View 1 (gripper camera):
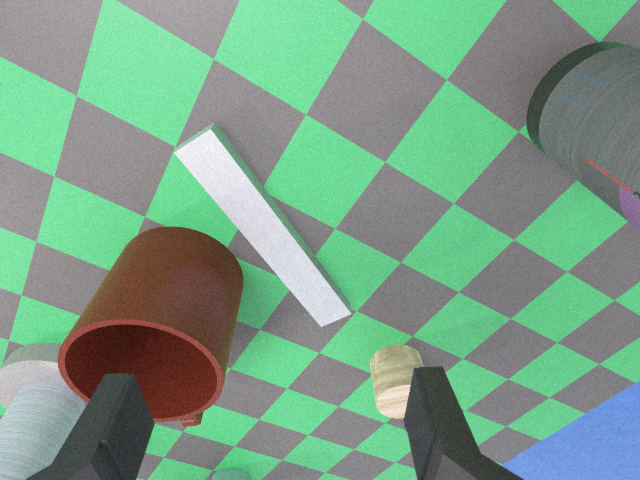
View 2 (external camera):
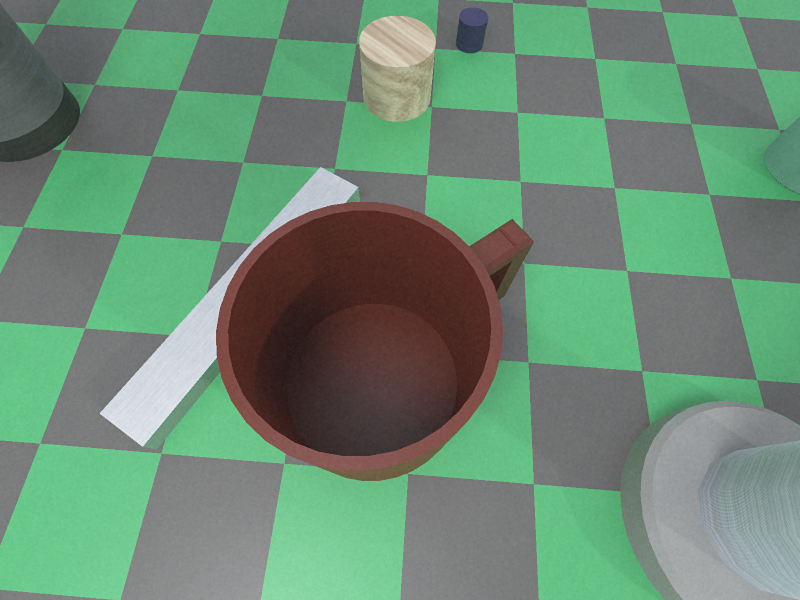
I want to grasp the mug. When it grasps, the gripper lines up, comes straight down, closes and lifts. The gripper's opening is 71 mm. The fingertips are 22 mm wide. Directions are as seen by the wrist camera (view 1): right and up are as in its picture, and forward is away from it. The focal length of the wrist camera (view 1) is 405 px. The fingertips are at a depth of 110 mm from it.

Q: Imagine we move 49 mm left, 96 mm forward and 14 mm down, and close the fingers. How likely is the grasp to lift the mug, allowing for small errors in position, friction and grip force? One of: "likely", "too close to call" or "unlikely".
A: too close to call

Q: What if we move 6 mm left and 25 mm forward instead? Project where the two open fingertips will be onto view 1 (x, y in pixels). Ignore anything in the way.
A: (159, 369) and (373, 365)

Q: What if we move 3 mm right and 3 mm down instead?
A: (155, 410) and (418, 404)
